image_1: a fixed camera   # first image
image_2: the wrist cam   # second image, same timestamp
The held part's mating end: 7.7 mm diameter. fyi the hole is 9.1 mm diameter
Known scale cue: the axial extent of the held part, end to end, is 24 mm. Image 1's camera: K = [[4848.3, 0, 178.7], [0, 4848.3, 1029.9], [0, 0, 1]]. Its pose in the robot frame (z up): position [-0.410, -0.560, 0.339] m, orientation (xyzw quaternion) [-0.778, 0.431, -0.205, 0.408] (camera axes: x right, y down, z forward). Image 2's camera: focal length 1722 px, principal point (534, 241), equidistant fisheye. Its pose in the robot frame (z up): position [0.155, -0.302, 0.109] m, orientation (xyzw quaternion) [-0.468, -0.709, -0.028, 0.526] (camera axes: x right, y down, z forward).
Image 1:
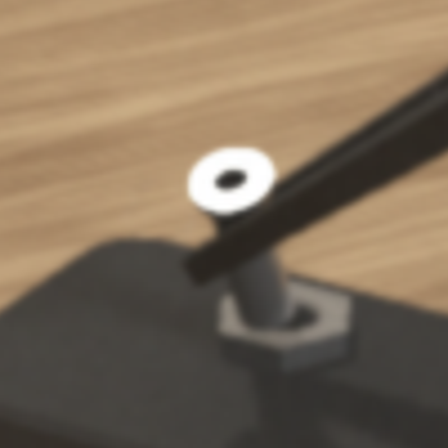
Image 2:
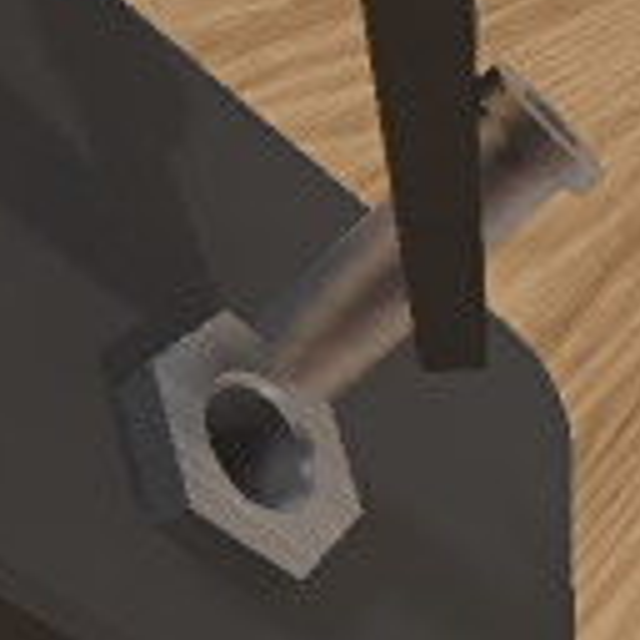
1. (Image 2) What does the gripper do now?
Tilt the held part's rear end 12° toward the bottom of the picture and 15° nearer to the camera, pivoting on its tip. Shift the held part 3.5 mm toward the bottom of the picture and 4.1 mm nearer to the camera. Then push it straight in.
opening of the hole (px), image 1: (284, 313)
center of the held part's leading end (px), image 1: (265, 310)
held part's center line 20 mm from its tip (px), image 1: (236, 201)
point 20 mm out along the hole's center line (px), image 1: (281, 177)
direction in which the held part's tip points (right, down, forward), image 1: [0.20, 0.59, 0.78]
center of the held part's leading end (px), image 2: (297, 359)
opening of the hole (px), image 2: (261, 441)
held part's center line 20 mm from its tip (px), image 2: (508, 158)
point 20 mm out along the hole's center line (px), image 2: (488, 311)
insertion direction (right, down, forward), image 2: [-0.77, 0.45, 0.45]
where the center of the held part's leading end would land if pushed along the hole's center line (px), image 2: (266, 378)
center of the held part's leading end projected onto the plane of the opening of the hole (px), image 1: (265, 330)
